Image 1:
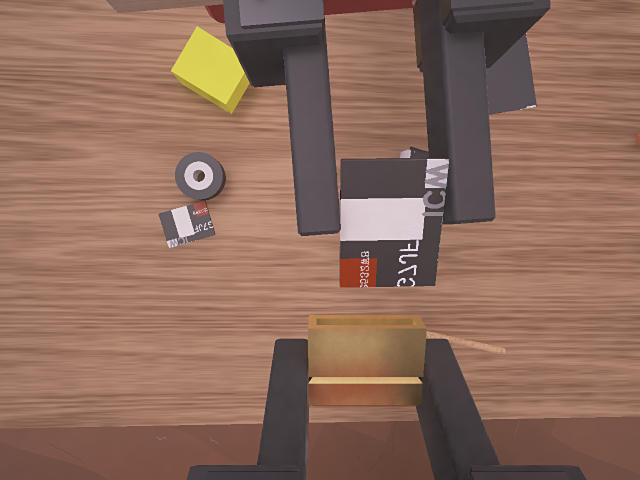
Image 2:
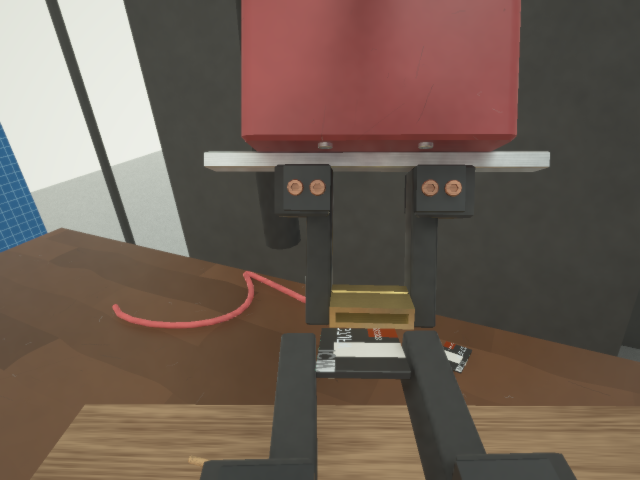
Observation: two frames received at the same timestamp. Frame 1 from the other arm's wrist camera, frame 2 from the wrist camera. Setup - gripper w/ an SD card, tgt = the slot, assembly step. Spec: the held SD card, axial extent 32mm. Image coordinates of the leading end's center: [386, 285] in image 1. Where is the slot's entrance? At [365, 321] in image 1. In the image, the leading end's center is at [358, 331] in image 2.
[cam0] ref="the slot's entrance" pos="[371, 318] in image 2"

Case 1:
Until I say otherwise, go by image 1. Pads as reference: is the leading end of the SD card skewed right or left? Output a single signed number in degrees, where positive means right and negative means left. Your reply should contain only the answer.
-4
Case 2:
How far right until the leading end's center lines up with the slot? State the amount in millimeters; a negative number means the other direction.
-5
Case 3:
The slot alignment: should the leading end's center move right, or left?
left
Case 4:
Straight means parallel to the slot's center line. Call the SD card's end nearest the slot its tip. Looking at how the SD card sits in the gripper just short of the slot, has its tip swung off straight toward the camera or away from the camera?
Its tip has swung 8° away from the camera.
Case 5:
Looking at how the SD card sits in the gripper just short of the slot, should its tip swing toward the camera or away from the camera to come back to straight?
Its tip should swing 8° toward the camera.
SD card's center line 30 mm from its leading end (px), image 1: [393, 167]
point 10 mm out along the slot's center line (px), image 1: [366, 285]
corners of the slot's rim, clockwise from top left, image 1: [316, 318], [413, 318], [416, 324], [316, 324]
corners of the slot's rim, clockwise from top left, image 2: [335, 312], [408, 314], [408, 324], [335, 322]
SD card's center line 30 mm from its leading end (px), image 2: [362, 371]
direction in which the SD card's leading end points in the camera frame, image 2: [0.05, -0.13, 0.99]
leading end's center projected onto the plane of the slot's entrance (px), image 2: [357, 317]
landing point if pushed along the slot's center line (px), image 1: [385, 321]
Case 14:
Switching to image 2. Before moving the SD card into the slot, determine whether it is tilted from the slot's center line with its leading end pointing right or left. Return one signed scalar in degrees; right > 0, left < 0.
-1
